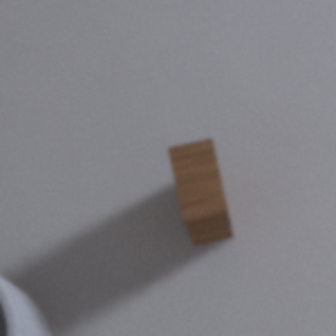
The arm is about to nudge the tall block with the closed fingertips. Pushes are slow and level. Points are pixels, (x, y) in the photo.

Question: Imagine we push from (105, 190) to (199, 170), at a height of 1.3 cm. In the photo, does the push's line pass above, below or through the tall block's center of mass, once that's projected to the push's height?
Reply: Above it

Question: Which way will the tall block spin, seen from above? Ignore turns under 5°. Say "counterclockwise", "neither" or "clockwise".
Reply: clockwise
